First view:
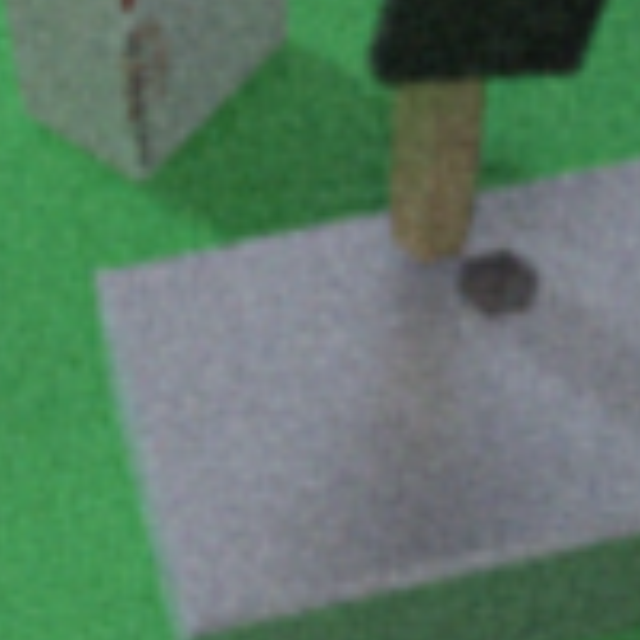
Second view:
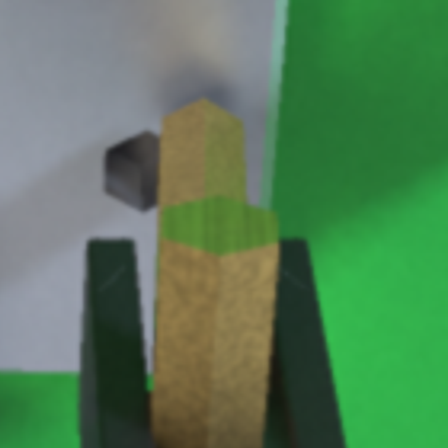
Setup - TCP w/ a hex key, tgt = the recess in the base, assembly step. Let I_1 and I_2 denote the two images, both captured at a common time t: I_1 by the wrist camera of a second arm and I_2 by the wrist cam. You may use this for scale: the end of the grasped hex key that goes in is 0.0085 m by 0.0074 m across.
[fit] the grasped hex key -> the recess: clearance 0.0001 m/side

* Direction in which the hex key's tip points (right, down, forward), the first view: [0.02, 0.50, 0.86]
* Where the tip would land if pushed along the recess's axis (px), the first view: (429, 257)
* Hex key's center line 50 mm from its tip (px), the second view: (202, 438)
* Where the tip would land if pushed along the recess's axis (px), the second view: (198, 118)

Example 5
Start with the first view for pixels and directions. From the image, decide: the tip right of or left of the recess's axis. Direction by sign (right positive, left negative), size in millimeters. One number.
-7.0

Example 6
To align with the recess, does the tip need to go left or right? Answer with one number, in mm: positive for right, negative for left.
7.0
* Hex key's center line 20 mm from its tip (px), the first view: (440, 106)
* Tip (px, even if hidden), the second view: (201, 138)
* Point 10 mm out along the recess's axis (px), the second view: (148, 221)
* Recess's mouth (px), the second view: (144, 171)
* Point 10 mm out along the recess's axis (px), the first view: (505, 221)
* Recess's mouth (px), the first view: (498, 283)
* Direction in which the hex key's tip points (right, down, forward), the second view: [0.10, -0.49, 0.87]

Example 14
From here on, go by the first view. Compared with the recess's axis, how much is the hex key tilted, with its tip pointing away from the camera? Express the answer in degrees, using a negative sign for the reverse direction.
3

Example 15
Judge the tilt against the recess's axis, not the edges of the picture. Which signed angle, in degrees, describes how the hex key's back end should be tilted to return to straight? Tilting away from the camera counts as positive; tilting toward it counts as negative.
+3°

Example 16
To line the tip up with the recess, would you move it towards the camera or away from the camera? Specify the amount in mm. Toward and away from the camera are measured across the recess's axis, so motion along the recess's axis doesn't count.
Towards, 2.4 mm

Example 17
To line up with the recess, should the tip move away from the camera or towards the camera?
Towards
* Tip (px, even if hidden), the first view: (431, 230)
